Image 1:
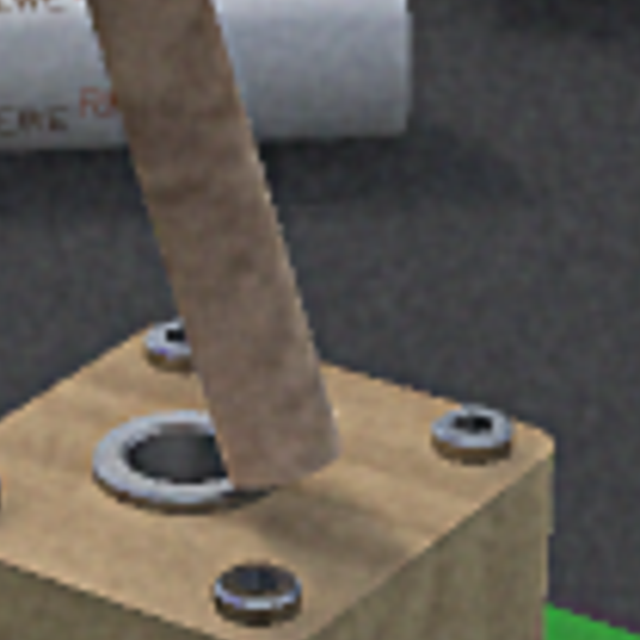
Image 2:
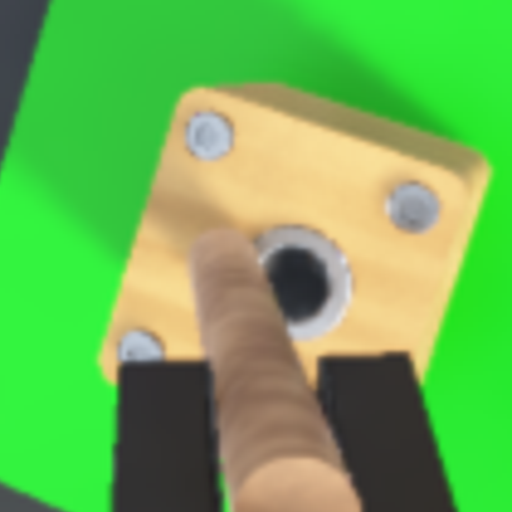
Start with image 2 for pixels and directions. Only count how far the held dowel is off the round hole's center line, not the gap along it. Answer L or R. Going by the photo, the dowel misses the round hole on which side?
L

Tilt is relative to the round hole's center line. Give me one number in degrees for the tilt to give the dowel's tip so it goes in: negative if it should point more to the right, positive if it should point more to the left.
-18°

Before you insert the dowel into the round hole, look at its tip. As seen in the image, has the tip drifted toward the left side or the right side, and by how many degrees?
The left side, 18 degrees

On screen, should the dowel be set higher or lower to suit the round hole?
lower

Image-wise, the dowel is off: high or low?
High

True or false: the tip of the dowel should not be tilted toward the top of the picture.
True

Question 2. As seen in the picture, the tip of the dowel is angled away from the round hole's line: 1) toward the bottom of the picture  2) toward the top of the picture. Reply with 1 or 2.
2
